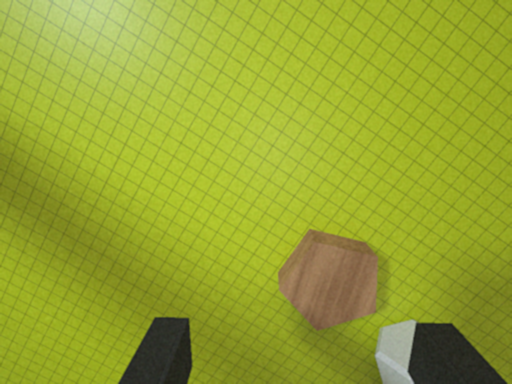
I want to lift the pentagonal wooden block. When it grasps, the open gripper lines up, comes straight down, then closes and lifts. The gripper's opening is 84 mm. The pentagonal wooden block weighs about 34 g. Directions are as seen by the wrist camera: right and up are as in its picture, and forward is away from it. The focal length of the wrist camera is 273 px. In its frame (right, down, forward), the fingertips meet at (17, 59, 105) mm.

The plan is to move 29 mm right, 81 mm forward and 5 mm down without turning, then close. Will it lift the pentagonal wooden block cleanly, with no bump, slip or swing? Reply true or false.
true
